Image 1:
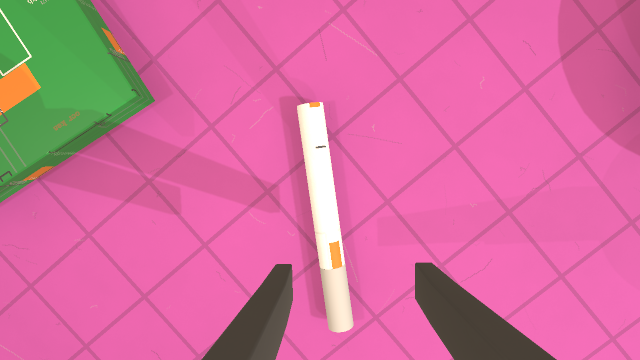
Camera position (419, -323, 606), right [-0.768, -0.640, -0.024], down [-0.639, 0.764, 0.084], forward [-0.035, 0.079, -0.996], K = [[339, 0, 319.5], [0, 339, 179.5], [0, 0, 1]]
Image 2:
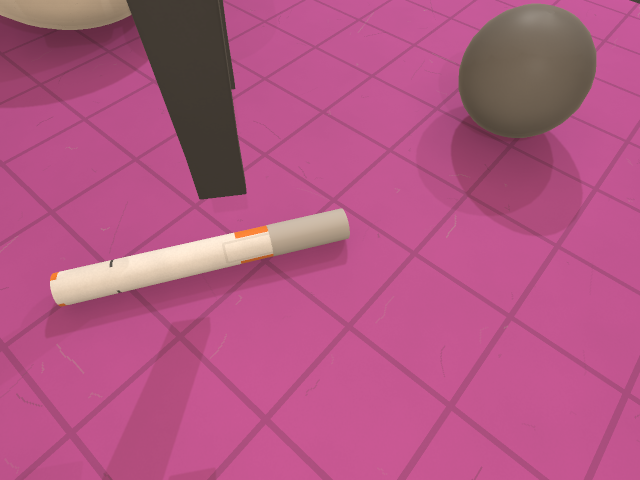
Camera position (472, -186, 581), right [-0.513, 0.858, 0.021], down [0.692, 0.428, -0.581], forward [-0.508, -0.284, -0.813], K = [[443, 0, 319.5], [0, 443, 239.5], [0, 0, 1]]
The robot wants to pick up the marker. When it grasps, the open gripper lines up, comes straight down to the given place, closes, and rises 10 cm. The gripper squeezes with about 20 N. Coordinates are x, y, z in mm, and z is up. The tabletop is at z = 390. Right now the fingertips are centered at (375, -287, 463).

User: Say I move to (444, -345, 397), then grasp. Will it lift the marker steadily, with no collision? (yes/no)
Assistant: yes

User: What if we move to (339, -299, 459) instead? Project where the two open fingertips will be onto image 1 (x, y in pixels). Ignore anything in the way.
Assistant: (370, 310) and (490, 308)

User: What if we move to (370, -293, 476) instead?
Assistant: (307, 290) and (441, 289)

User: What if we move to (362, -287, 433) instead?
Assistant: (317, 276) and (419, 275)

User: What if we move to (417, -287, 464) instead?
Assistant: (216, 221) and (340, 219)

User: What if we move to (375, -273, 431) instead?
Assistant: (282, 278) and (382, 277)

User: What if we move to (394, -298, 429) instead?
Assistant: (285, 220) and (385, 218)

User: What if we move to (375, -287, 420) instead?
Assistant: (300, 253) and (395, 252)
